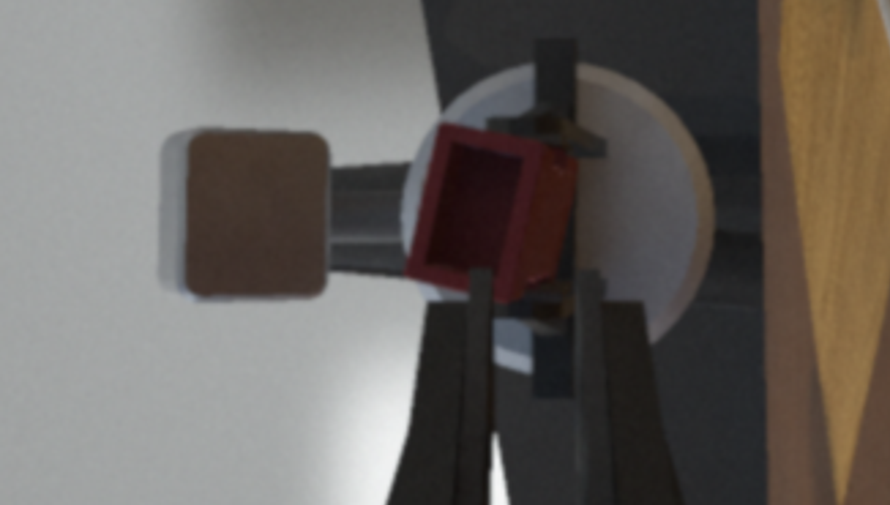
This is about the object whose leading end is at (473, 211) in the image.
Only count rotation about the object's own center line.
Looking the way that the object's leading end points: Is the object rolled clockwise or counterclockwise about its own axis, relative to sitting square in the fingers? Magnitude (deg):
Counterclockwise, 12°
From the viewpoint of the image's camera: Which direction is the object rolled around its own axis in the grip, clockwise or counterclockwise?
Clockwise
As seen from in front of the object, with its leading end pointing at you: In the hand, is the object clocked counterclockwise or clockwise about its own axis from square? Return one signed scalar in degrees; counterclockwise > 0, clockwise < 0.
-12
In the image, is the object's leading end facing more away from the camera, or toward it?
Toward
